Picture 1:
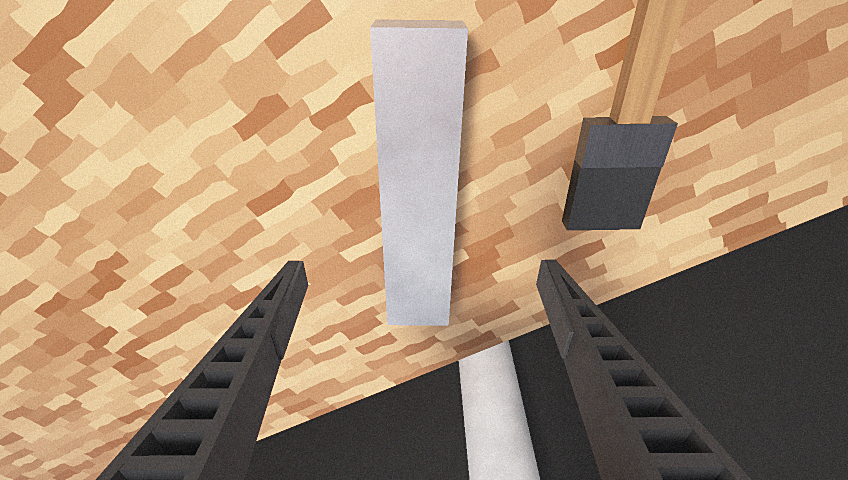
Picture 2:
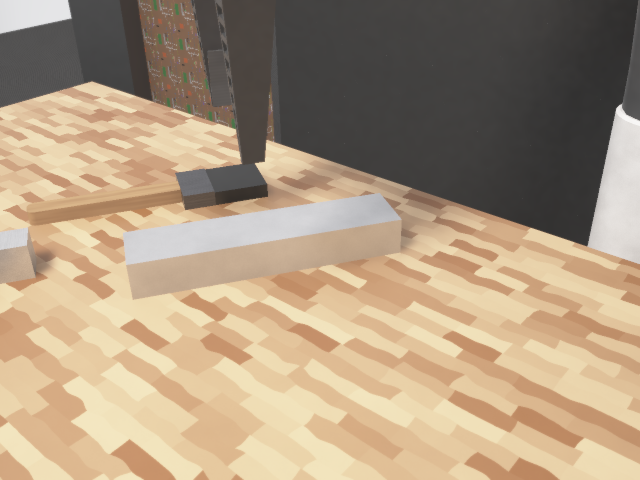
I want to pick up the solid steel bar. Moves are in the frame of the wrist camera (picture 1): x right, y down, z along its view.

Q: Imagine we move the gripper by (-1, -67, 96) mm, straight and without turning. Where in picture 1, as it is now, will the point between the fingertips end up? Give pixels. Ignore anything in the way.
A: (422, 158)

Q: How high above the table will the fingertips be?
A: -17 mm

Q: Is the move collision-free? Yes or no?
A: No

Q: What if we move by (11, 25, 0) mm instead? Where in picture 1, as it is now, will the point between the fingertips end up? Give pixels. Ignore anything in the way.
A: (448, 332)

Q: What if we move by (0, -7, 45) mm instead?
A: (422, 253)
